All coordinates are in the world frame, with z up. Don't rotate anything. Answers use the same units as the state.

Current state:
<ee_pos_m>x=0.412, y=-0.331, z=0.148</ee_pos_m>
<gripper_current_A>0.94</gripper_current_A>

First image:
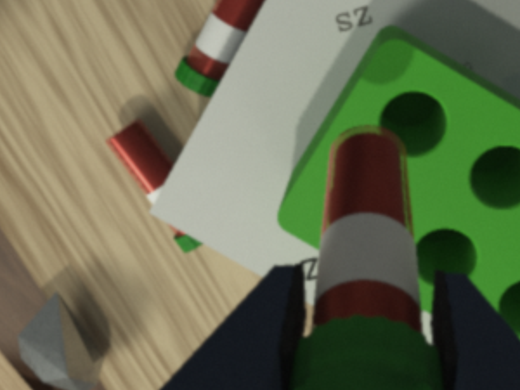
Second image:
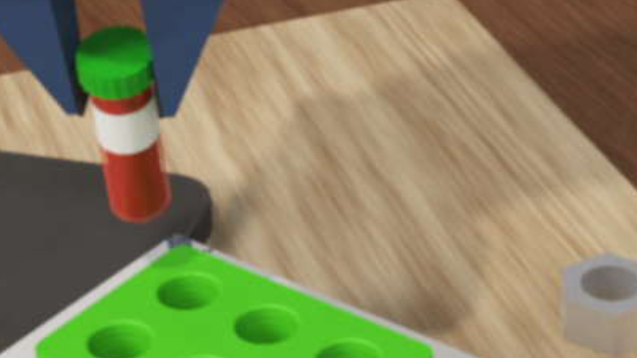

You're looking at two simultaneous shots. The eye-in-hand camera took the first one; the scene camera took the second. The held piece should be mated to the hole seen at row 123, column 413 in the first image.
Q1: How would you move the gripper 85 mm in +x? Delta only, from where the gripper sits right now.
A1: x=0.085, y=0.000, z=0.000
